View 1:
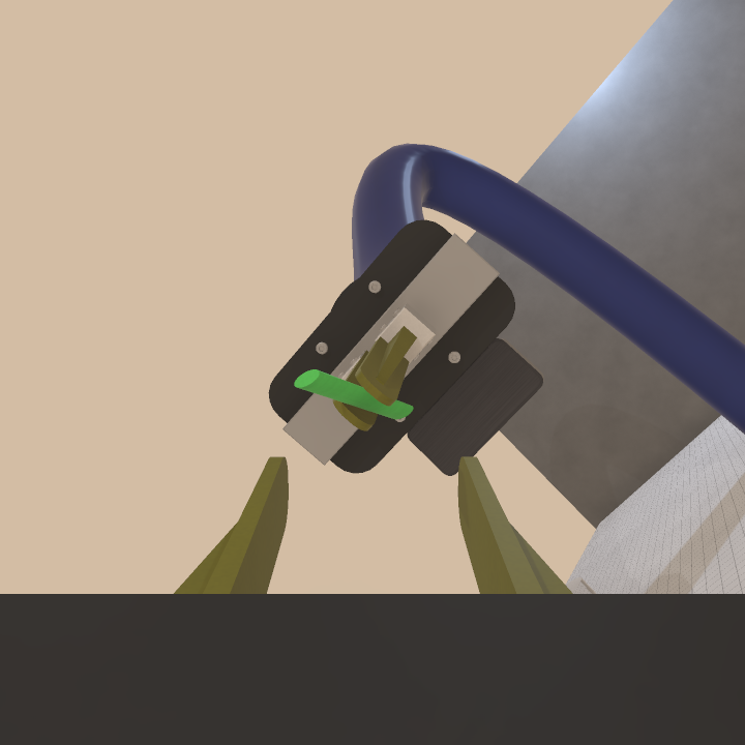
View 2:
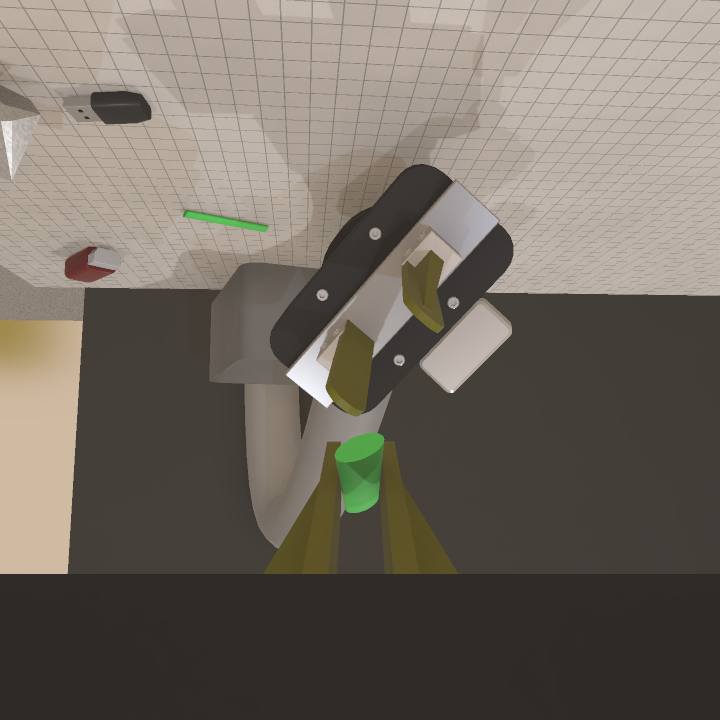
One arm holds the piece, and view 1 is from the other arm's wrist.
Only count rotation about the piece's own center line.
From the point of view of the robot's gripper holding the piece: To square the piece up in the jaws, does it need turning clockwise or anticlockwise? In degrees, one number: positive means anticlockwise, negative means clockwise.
-23
